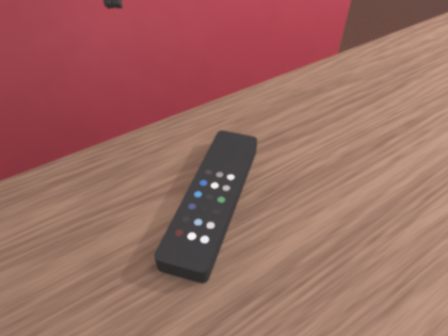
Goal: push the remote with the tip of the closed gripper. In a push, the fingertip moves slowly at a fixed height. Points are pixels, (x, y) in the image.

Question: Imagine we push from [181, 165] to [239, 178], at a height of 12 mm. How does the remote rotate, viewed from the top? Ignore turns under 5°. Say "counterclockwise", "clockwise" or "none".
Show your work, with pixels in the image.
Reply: In the image, it goes mostly right.
The center of mass is at [213, 194].
The push's line passes above the center of mass.
Pushing right, above the center of mass, turns it clockwise.
Answer: clockwise
